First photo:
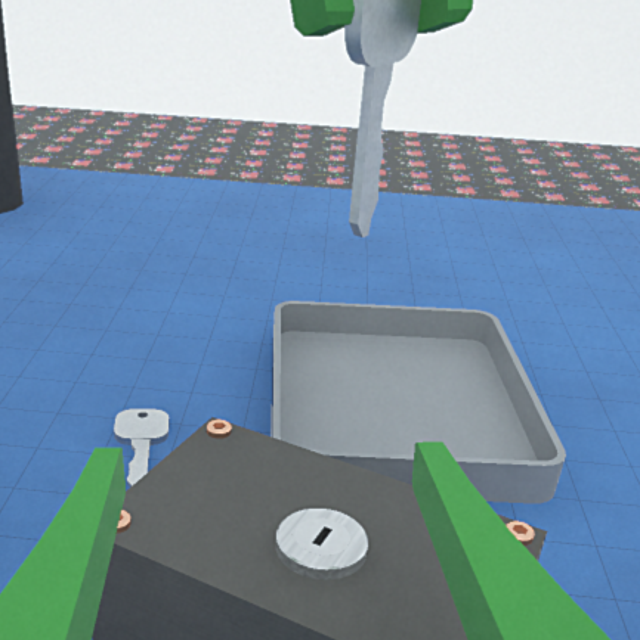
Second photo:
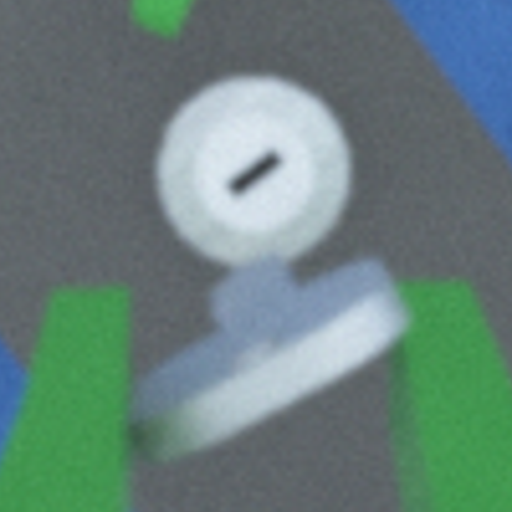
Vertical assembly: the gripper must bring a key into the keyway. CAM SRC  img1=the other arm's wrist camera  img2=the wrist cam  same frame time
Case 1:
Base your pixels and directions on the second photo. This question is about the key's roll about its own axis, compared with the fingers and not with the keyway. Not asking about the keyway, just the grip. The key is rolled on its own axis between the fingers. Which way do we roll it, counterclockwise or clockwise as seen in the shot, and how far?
Clockwise, 28°

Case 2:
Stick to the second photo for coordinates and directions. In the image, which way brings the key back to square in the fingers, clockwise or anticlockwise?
clockwise

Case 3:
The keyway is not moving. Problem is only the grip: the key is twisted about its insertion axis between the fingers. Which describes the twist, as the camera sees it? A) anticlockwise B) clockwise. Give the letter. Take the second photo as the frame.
A

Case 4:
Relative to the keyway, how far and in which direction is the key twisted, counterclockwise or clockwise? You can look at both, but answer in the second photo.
It's twisted 8° clockwise.

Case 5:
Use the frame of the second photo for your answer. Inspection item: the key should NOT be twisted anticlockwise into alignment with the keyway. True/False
False

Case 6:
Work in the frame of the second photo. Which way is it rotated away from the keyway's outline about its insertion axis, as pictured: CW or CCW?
CW

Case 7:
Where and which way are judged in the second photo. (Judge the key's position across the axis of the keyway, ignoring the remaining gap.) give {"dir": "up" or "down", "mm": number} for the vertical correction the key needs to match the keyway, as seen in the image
{"dir": "up", "mm": 2}

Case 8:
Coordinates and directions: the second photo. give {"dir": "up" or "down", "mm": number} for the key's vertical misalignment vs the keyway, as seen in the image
{"dir": "down", "mm": 2}

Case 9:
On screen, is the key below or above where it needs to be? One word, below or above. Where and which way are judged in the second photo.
below

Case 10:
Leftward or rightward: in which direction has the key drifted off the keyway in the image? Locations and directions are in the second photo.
Leftward

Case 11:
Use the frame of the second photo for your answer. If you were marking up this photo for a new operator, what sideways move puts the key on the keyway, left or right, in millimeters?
Right, 2 mm
